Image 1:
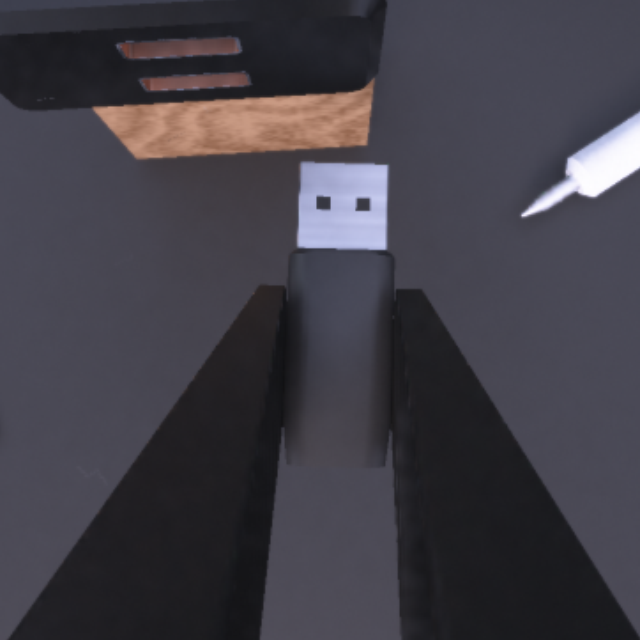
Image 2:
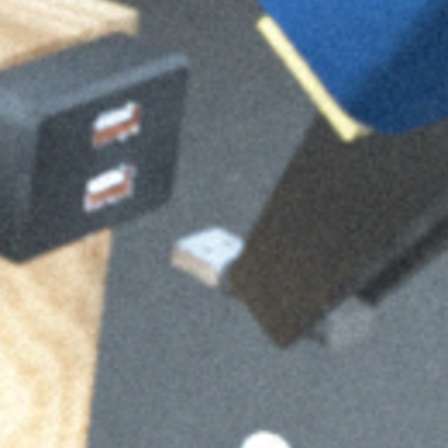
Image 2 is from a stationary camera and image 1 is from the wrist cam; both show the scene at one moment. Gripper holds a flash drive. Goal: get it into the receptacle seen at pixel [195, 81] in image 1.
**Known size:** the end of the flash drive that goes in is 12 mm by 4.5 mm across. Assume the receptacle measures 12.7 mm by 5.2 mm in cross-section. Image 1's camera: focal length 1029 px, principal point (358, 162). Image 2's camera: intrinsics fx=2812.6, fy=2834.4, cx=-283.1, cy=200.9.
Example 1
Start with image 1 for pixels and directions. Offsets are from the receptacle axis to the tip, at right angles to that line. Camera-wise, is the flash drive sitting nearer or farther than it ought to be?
farther
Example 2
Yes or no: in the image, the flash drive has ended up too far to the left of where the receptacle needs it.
No
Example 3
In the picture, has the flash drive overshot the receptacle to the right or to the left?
It has overshot to the right.
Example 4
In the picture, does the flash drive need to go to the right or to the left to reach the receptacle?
It needs to go to the left.
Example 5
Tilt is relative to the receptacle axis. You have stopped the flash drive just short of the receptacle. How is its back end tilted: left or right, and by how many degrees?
Left, 5°
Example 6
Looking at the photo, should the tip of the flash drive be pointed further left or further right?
It should be pointed further left.
